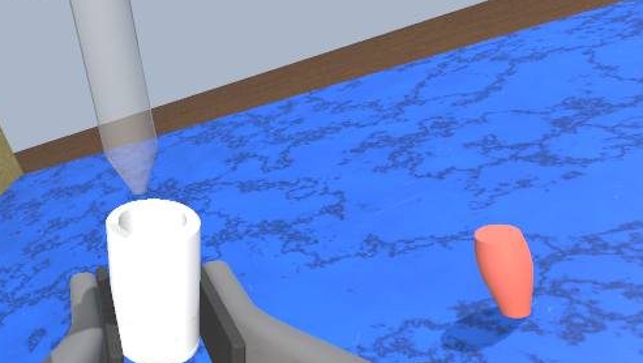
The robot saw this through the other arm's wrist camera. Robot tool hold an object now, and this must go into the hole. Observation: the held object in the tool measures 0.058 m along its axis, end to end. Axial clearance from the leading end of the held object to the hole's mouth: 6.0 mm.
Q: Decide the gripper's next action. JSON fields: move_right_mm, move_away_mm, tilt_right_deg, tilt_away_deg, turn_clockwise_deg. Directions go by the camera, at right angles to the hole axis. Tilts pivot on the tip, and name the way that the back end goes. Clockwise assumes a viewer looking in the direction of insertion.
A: {"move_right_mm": 2.1, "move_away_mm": 0.0, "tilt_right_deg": 8, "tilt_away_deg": 0, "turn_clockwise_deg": 0}
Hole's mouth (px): x=152, y=219
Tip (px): x=140, y=191
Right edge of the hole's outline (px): x=187, y=218
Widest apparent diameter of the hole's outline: 69 px
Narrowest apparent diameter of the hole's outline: 33 px
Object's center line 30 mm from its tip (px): x=106, y=33
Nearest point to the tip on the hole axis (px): x=151, y=191
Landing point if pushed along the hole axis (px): x=141, y=219
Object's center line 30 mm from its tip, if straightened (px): x=132, y=29
